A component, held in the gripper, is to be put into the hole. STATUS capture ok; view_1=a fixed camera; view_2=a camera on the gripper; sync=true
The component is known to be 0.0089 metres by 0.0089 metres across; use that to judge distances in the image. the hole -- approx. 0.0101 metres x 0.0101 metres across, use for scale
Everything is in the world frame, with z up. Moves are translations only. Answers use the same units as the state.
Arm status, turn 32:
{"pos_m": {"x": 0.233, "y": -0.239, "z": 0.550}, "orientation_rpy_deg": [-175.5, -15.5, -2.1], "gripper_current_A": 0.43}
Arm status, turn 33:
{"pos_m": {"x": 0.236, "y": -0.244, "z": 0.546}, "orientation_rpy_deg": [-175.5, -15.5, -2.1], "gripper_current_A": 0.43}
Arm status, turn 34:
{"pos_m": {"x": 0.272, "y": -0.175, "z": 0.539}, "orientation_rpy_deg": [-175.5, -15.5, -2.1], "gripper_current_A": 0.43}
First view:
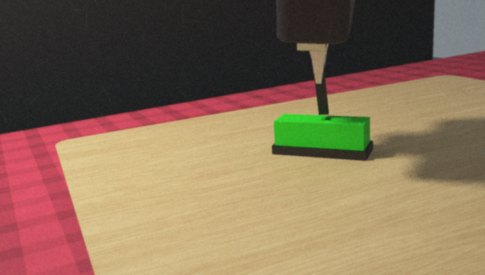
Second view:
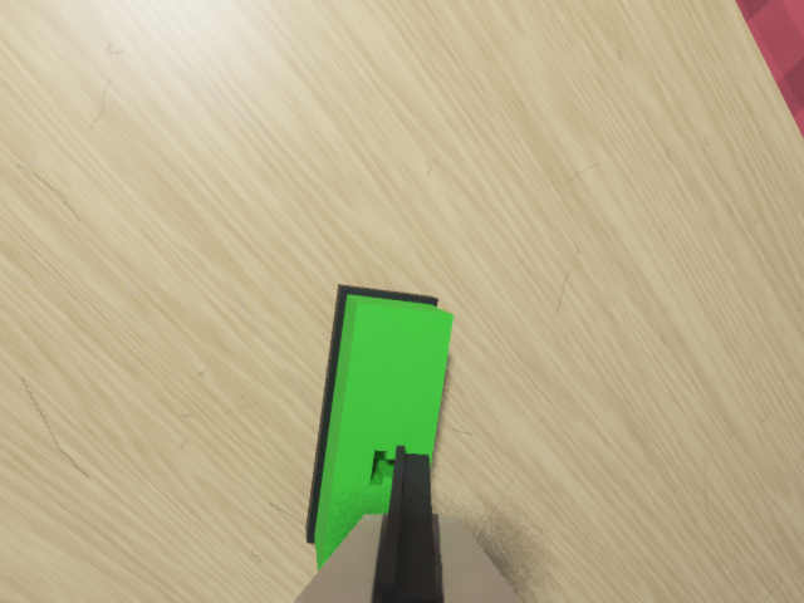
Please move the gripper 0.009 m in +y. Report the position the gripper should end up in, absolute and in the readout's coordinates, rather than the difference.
{"x": 0.272, "y": -0.166, "z": 0.539}
